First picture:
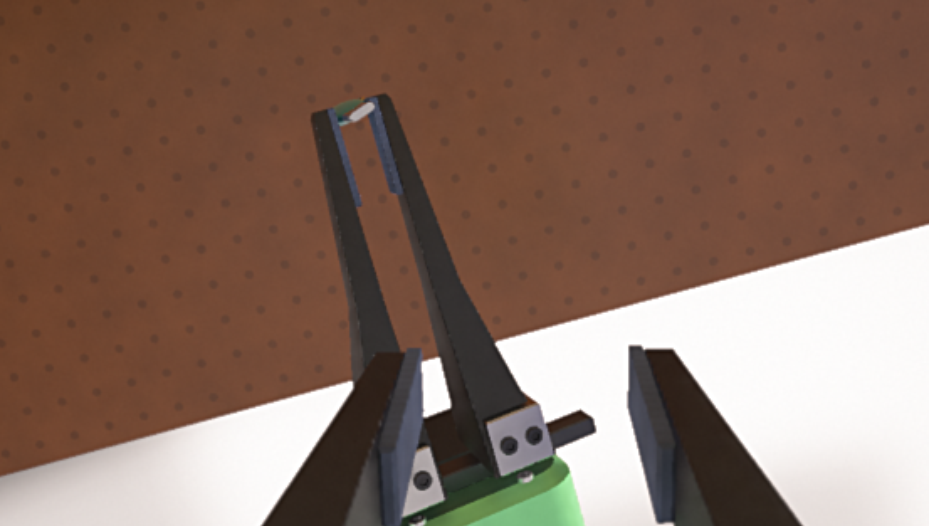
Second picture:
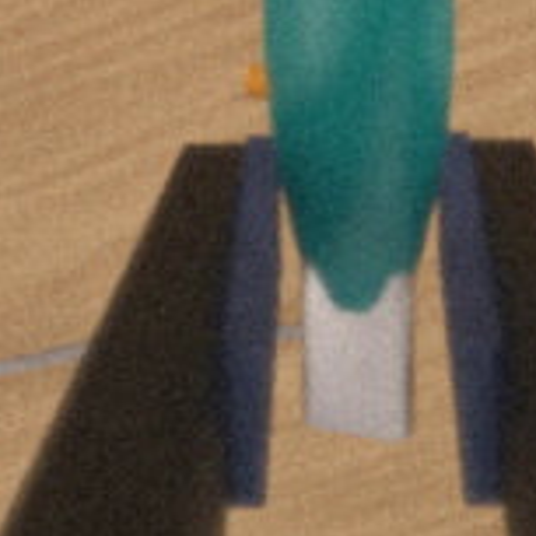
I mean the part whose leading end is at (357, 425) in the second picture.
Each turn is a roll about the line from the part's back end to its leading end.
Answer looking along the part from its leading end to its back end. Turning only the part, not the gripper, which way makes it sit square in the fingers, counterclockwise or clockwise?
Clockwise

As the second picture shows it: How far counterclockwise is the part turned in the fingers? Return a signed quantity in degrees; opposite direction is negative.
-18

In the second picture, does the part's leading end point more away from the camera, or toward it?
Away

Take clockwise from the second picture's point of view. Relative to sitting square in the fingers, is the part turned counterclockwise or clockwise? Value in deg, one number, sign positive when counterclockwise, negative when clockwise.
-18
